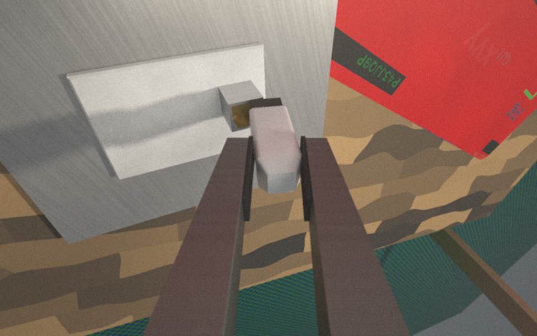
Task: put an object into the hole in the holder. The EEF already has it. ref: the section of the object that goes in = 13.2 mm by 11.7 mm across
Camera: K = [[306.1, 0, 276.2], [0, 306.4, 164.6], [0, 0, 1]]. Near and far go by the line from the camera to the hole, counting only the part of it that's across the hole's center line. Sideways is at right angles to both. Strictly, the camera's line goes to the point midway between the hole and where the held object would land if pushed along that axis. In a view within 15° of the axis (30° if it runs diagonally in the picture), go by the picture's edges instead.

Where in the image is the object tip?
(265, 109)

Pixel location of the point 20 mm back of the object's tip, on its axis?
(271, 137)

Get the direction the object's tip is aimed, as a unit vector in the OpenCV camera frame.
[-0.15, -0.68, 0.72]

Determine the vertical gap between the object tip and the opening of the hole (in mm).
2.8

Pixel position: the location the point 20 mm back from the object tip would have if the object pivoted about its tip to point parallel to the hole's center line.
(283, 134)

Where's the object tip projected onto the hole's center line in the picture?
(249, 118)

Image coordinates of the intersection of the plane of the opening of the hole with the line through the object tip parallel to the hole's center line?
(263, 106)

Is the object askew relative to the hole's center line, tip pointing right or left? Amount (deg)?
13° right

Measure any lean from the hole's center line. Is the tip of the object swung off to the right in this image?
Yes.

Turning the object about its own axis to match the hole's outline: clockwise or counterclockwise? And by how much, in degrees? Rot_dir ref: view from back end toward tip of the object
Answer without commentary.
1° counterclockwise

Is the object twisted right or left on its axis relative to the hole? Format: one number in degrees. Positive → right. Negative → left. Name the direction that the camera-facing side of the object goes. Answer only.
1
